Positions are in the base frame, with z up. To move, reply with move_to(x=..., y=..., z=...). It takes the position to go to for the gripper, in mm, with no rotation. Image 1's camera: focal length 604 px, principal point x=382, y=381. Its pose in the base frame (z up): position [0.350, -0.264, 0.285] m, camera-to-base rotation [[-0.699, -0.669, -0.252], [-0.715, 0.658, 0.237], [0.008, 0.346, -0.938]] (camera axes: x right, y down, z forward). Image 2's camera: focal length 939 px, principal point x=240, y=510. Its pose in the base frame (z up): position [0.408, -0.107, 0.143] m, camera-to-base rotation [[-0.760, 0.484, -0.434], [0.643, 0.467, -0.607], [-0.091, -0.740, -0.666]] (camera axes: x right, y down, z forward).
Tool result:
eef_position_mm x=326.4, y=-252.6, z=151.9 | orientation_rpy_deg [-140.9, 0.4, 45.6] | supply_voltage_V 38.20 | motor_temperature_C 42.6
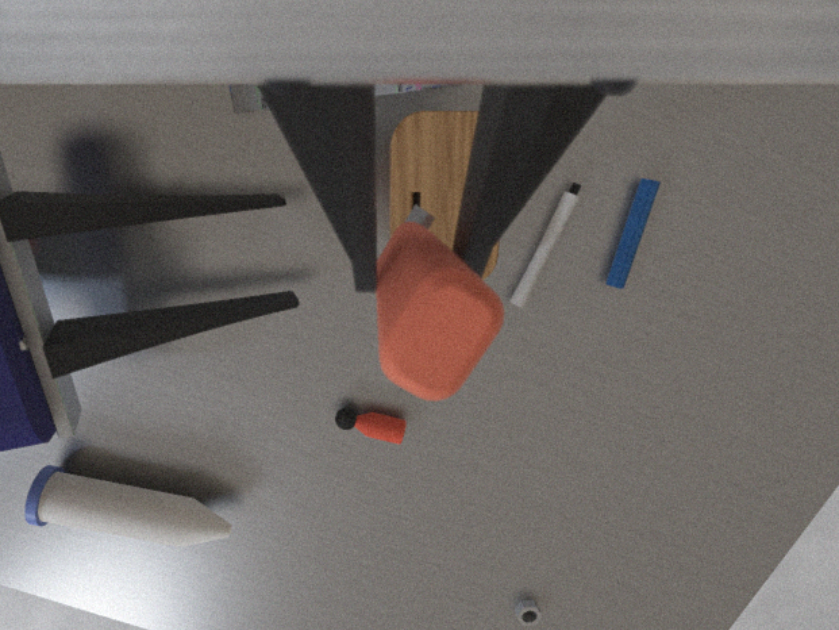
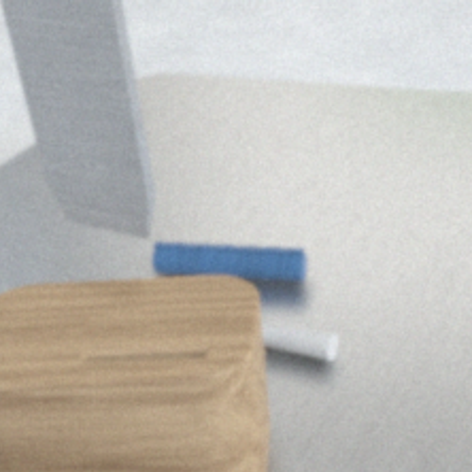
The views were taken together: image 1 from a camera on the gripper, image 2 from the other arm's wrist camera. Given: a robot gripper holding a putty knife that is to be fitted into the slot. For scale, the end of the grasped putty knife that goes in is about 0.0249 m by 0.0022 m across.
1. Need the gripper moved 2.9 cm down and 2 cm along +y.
move_to(x=326.4, y=-232.6, z=122.9)
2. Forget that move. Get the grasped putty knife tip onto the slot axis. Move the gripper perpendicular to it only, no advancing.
move_to(x=320.5, y=-258.8, z=151.9)
